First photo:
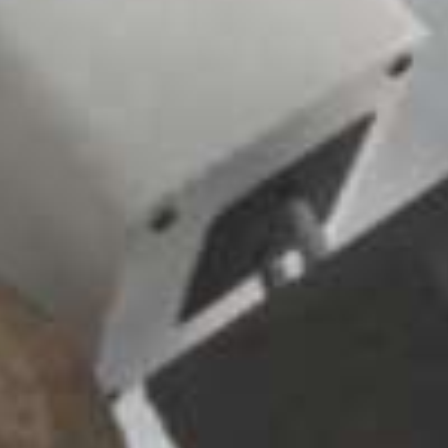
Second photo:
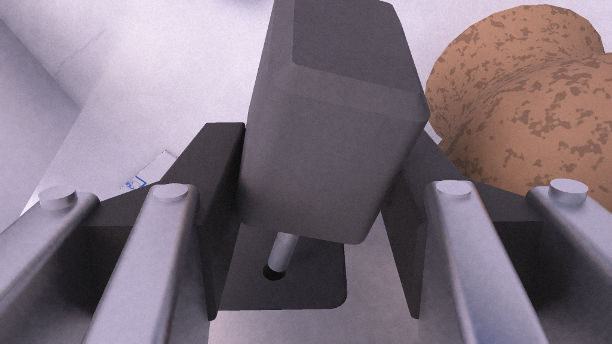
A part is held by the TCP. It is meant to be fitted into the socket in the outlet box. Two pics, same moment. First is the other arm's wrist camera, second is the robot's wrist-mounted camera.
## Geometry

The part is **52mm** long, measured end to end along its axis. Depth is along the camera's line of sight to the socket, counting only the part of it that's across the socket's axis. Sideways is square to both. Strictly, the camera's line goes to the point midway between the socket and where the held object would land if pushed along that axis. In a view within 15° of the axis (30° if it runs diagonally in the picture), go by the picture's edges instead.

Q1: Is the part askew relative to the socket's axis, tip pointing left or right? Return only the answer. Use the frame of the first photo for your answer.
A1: right
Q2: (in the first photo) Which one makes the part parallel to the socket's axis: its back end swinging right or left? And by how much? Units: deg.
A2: 15° right
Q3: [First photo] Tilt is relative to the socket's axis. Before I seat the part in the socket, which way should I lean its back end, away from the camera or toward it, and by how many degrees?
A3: Away from the camera, by 7 degrees.
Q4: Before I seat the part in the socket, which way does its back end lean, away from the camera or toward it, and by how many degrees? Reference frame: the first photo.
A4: Toward the camera, by 7 degrees.
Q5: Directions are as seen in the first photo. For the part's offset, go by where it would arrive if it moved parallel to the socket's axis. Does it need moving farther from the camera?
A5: Yes.
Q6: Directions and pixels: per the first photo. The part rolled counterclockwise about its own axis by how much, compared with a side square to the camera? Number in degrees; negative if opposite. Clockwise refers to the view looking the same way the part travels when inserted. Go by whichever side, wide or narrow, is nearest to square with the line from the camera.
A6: -21
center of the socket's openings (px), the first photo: [272, 223]
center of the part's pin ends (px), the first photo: [280, 236]
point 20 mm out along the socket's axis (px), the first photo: [362, 324]
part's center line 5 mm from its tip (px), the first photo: [294, 265]
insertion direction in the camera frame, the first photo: [-0.59, -0.73, 0.34]
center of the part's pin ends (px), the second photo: [278, 232]
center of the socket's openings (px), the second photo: [276, 237]
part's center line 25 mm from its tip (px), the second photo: [307, 150]
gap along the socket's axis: 2.5 mm
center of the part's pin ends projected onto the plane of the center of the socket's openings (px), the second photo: [279, 239]
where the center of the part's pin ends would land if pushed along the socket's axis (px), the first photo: [269, 224]
